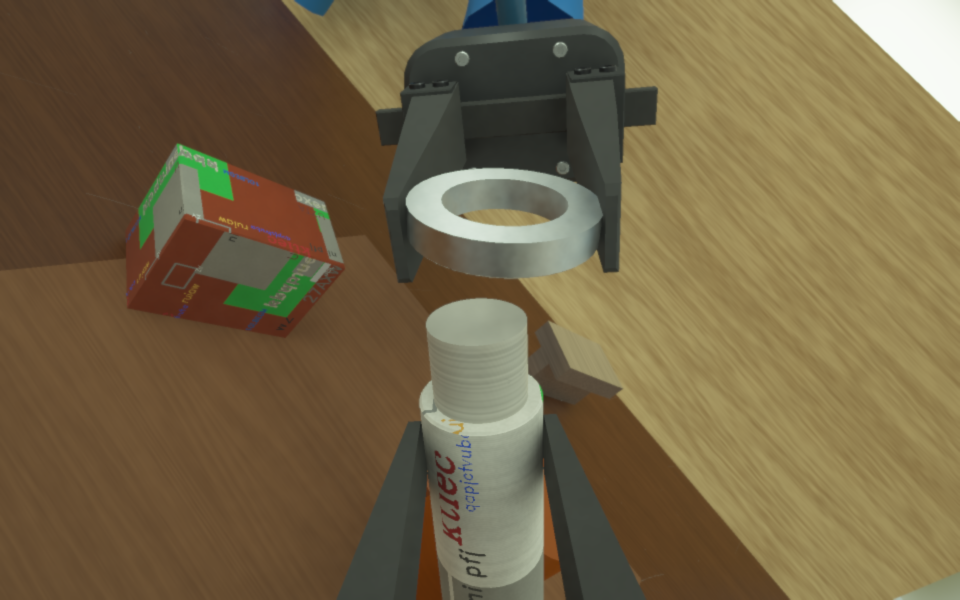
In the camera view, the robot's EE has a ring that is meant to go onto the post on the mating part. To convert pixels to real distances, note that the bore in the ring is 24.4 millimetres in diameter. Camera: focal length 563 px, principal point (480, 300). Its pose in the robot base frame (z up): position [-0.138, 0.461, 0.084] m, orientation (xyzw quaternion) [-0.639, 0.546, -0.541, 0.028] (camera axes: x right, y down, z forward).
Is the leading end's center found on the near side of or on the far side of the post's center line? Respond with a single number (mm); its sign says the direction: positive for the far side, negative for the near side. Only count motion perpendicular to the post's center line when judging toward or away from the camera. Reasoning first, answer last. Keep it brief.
Leading end at (502, 232), post at (476, 320)
Gap along the axis ≈ 20.7 mm
Pushed straight on, it lands at (506, 324)
Its miss has a component of 5.7 px to the near side
Scale that way ≈ 2.16 px/mm
Offset = 5.7 / 2.16 = 2.6 mm
Final answer: -2.6
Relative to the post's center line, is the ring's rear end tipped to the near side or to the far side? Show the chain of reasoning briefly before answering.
If it were straight, the ring would be seen about 71° from end-on
It's seen about 65° from end-on
Its rear end leans 71 - 65 = 6° to the near side, so its leading end points to the far side
Final answer: near side
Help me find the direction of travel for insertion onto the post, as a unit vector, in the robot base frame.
[-0.30, -0.64, -0.71]
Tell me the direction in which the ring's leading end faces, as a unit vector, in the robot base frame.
[-0.19, -0.61, -0.77]
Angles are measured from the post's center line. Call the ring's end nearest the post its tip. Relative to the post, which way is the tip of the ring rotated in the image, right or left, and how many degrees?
Left, 5 degrees
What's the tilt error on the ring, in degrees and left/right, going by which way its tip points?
5° left
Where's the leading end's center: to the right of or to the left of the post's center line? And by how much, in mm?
right, 6.4 mm
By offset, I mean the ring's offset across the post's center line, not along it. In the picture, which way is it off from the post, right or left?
right
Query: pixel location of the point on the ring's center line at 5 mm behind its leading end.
(504, 209)
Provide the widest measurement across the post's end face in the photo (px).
101 px
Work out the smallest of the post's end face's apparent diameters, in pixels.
47 px
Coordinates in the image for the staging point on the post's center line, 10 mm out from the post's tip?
(473, 278)
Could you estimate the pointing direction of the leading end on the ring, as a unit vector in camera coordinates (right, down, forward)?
[-0.03, 0.85, 0.52]
